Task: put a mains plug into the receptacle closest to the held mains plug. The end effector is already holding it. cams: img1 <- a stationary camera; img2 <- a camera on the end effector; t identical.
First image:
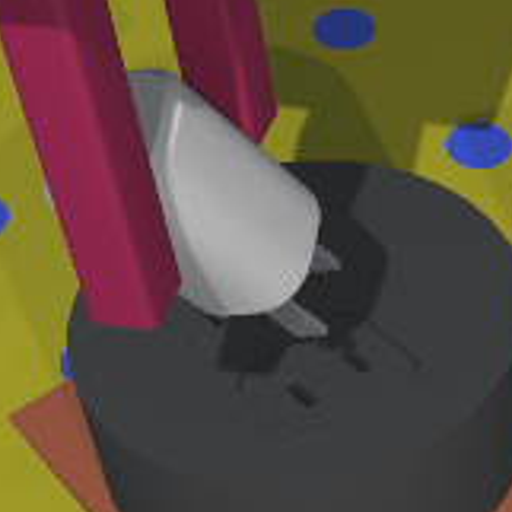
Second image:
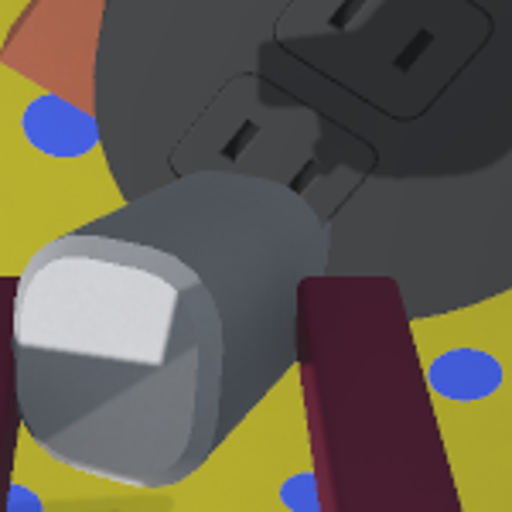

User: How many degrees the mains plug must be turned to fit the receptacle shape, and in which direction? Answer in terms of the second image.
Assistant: 34° clockwise

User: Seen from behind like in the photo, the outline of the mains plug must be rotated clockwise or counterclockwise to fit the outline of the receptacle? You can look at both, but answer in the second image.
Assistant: clockwise

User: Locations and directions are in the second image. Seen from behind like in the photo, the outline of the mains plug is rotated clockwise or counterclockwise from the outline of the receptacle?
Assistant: counterclockwise

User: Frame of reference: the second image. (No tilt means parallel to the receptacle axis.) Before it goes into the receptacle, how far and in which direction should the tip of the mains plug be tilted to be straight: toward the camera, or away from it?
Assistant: 24° toward the camera

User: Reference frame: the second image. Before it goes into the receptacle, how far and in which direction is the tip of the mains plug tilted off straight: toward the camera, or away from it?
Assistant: 24° away from the camera

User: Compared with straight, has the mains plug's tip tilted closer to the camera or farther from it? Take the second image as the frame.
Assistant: Farther from the camera.

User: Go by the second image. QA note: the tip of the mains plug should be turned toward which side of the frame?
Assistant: Left

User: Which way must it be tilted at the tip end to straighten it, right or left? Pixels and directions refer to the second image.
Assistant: left
